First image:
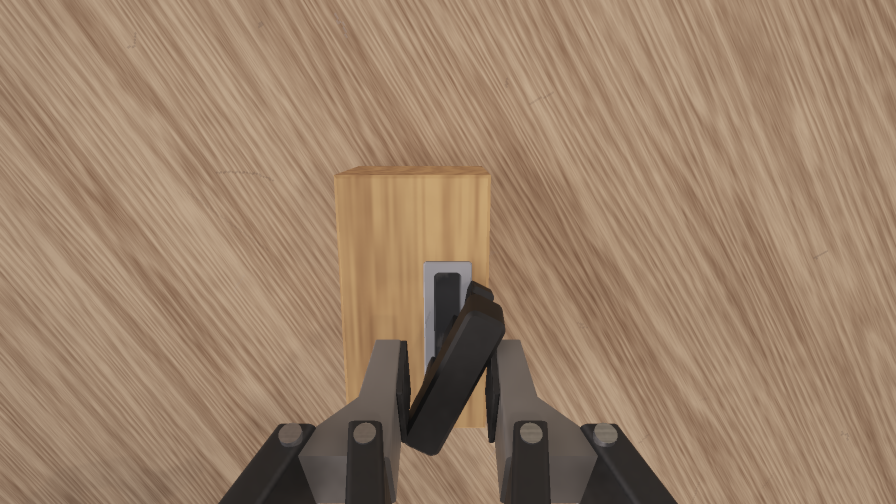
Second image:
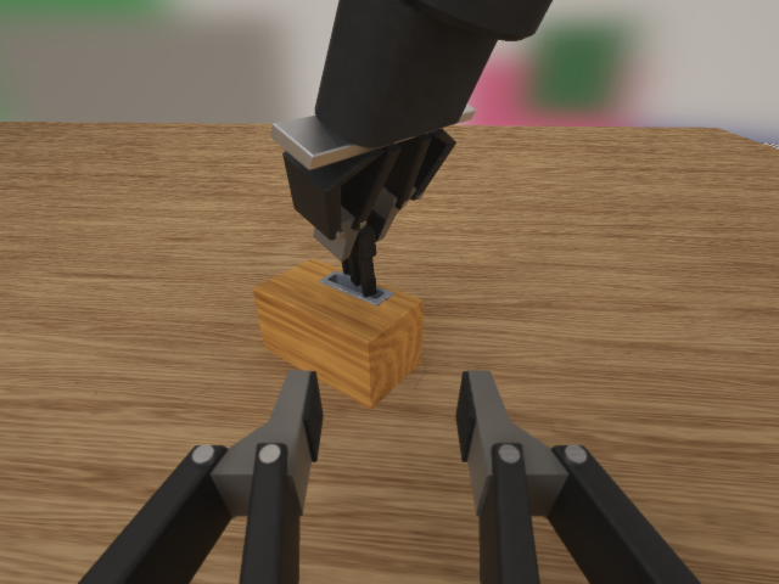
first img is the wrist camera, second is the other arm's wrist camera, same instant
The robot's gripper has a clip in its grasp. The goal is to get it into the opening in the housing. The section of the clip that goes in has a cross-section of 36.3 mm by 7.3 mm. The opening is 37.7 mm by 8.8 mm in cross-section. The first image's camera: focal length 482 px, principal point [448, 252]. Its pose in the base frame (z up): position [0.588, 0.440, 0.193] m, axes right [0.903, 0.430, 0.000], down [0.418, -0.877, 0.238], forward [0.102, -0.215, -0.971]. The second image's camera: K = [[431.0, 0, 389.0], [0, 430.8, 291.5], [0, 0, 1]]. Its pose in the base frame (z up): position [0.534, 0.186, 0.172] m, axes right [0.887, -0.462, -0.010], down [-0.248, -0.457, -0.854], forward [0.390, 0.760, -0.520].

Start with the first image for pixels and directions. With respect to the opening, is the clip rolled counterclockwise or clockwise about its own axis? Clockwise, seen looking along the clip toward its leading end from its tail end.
Clockwise
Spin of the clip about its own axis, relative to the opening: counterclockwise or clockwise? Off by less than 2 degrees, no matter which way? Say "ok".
Clockwise
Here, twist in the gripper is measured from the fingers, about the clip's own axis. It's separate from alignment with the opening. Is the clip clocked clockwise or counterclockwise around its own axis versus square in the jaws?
Clockwise
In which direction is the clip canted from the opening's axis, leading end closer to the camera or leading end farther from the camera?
Farther
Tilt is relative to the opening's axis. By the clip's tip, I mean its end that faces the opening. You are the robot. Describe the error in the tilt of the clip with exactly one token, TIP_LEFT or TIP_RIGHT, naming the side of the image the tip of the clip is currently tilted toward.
TIP_RIGHT
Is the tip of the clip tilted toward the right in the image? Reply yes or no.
yes
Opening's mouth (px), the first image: [447, 328]
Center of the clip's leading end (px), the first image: [459, 328]
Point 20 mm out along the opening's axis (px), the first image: [447, 355]
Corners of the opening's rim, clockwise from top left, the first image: [433, 272], [461, 272], [460, 381], [434, 381]
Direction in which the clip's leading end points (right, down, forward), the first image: [0.07, -0.21, 0.98]
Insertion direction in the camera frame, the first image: [0.00, -0.24, 0.97]
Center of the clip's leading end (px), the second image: [359, 282]
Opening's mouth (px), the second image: [355, 285]
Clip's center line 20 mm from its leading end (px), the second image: [355, 252]
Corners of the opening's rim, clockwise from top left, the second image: [326, 279], [336, 273], [386, 292], [376, 299]
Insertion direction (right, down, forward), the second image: [0.01, 0.85, 0.52]
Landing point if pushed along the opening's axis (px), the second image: [359, 283]
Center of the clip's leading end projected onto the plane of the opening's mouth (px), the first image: [459, 327]
